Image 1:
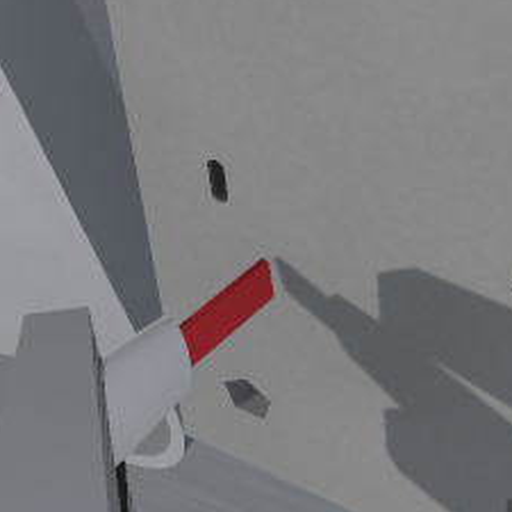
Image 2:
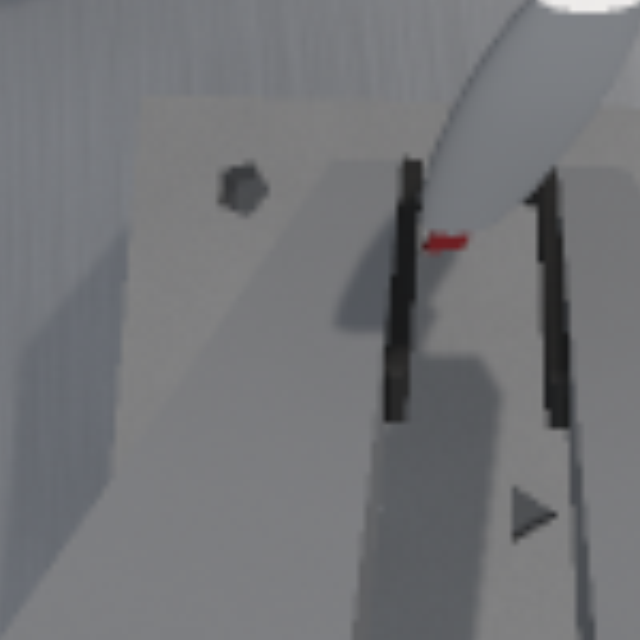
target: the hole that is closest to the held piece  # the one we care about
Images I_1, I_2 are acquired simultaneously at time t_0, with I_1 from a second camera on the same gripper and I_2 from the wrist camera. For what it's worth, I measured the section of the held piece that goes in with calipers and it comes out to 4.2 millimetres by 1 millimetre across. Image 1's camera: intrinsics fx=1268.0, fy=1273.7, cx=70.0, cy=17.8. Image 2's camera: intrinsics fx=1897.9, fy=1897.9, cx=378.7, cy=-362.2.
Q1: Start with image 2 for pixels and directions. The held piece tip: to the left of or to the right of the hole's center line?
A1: left
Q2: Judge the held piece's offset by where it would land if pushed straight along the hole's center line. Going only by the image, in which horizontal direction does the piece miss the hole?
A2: Leftward
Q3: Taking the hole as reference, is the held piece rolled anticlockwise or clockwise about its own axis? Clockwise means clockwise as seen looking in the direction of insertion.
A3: anticlockwise
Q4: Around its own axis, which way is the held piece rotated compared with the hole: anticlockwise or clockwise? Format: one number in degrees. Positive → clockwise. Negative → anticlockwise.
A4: -9
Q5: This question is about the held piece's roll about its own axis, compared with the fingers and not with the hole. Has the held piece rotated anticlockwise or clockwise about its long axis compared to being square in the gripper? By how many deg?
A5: anticlockwise, 9 deg
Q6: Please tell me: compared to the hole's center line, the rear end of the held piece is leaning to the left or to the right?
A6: right
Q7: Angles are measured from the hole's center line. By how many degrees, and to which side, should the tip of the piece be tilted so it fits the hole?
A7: 8° to the right
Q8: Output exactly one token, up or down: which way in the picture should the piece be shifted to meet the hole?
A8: up
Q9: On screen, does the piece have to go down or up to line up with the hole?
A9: Up
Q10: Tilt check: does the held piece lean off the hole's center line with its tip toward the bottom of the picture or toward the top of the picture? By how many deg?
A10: down, 7 deg
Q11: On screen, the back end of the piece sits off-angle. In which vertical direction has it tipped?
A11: Up
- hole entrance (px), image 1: (217,181)
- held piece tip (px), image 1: (267,277)
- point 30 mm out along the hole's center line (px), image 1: (15,422)
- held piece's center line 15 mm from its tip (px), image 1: (159,368)
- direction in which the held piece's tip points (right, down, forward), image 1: [0.70, -0.37, 0.61]
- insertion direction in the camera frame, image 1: [0.58, -0.52, 0.63]
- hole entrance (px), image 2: (529,197)
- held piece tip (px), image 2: (443,245)
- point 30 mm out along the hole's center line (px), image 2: (538,162)
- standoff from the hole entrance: 1.5 mm
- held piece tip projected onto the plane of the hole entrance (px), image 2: (444,246)
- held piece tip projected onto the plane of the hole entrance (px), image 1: (275,267)
